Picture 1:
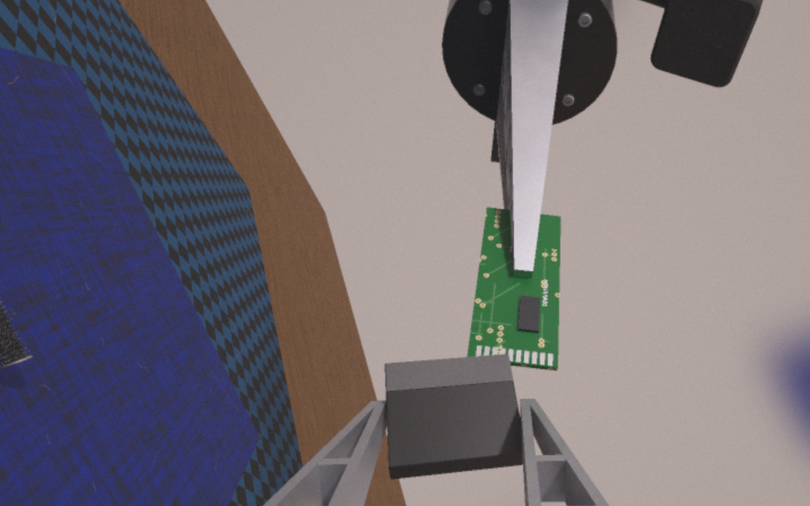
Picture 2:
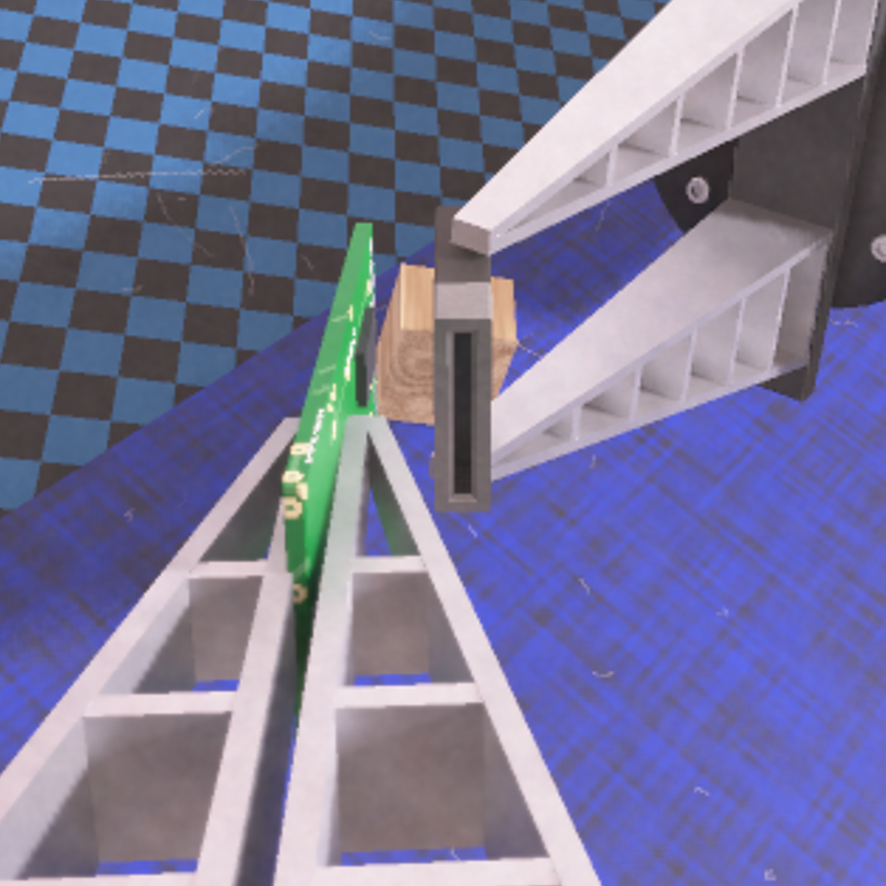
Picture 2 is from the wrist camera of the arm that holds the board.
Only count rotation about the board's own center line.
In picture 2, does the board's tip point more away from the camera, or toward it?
away

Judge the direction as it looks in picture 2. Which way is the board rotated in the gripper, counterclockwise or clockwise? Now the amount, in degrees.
0°

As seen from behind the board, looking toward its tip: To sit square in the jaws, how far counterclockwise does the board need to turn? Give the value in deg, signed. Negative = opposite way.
0
